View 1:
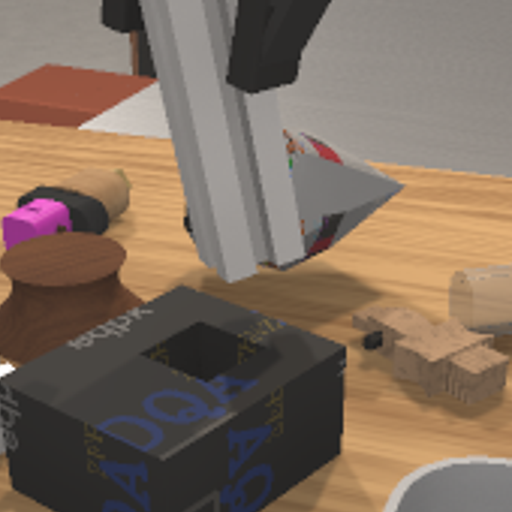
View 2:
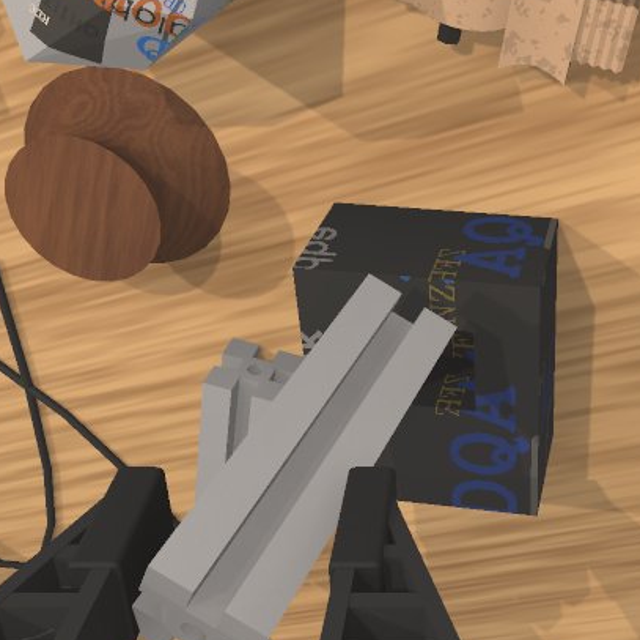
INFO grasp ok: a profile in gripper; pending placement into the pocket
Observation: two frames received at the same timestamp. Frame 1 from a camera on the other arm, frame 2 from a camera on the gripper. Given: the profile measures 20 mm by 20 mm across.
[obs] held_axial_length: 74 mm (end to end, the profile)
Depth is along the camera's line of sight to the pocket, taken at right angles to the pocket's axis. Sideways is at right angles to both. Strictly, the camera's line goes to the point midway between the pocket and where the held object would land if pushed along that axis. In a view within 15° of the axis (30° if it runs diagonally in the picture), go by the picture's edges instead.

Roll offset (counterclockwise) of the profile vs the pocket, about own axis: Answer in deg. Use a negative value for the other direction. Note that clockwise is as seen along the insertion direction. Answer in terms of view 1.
-27
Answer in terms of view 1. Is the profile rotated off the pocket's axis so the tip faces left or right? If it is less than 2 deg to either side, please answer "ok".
right
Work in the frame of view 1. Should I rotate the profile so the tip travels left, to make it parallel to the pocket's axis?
yes
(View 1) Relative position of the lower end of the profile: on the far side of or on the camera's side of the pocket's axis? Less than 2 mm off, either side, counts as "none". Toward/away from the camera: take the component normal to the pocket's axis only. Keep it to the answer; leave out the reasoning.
far side
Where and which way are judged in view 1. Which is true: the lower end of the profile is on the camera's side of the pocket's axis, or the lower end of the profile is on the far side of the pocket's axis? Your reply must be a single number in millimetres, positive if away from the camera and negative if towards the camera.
+16.3
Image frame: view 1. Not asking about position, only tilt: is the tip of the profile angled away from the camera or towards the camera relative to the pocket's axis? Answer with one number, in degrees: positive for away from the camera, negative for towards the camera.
-3
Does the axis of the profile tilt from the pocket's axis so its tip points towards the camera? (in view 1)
yes
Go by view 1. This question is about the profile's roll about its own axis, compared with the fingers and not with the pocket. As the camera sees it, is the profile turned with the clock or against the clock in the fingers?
with
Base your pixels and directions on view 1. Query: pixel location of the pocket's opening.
[203, 350]
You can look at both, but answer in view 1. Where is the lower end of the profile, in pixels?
[251, 258]
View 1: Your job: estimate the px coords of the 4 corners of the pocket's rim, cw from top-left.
[138, 353], [199, 321], [267, 347], [206, 382]
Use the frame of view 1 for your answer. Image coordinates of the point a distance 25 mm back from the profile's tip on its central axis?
[230, 156]
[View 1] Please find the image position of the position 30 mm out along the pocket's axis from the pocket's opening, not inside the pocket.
[198, 231]
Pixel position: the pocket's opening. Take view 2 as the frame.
[426, 368]
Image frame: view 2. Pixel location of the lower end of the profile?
[395, 331]
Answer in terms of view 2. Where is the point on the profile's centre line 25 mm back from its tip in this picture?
[340, 413]
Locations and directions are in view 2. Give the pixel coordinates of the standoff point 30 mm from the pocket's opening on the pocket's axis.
[392, 455]
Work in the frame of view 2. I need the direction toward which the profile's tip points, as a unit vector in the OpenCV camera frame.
[0.33, -0.57, 0.76]
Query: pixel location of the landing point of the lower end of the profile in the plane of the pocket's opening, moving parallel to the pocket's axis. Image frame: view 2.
[414, 290]
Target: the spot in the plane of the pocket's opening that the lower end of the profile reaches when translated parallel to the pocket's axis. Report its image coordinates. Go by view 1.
[251, 318]
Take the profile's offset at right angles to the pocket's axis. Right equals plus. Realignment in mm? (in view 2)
8.9 mm
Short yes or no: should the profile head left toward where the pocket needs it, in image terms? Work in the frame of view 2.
No
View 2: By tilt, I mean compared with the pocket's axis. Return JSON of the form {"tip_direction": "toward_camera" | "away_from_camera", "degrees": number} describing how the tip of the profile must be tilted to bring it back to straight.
{"tip_direction": "away_from_camera", "degrees": 8}
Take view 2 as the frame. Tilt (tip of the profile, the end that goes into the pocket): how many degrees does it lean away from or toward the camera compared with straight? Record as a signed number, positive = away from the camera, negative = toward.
-8°
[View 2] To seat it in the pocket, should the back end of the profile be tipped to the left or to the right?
right
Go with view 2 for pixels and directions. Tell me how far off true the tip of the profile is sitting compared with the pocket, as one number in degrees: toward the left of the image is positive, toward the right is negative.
-7°
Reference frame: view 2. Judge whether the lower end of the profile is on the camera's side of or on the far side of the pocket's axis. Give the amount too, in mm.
18.2 mm to the camera's side
